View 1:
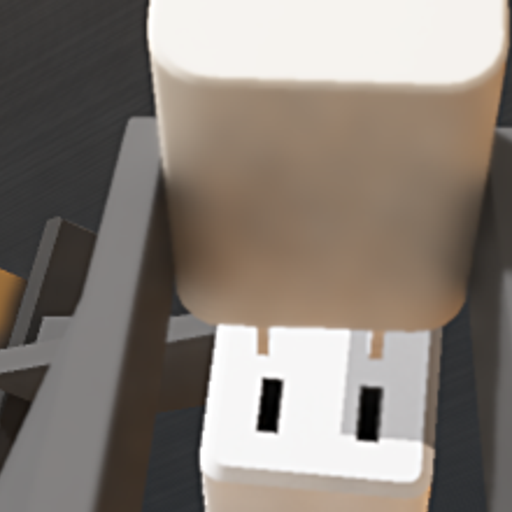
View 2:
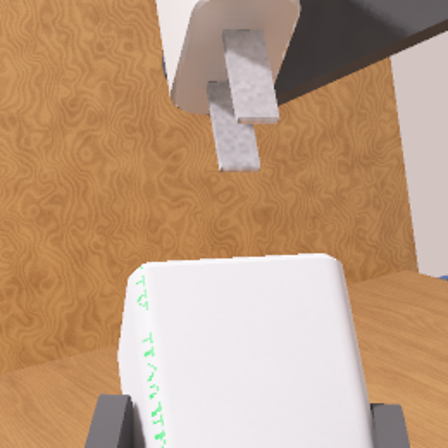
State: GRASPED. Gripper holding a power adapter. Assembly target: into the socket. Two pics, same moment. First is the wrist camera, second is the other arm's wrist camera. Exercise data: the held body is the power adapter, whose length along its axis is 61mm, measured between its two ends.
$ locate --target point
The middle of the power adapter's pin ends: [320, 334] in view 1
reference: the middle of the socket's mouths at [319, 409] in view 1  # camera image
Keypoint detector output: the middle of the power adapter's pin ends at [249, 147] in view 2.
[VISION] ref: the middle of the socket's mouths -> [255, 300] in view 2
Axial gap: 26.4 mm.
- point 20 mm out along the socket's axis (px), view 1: [322, 337]
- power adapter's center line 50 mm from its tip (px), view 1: [327, 81]
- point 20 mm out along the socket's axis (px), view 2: [235, 183]
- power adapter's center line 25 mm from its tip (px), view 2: [226, 16]
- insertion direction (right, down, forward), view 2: [0.14, 0.91, -0.38]
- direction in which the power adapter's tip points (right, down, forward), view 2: [0.14, 0.91, -0.38]
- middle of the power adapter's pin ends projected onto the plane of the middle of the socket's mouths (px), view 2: [275, 299]
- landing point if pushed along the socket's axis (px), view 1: [317, 431]

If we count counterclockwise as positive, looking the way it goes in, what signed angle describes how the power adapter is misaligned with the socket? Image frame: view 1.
4°

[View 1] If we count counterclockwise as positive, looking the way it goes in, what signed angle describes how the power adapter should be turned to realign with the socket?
-4°

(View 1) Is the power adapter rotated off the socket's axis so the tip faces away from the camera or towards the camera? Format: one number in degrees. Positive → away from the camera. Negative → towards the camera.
0

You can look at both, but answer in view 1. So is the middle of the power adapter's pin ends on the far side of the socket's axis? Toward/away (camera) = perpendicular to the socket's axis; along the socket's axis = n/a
no

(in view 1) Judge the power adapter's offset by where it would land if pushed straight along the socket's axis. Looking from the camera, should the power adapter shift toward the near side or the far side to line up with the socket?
Far side
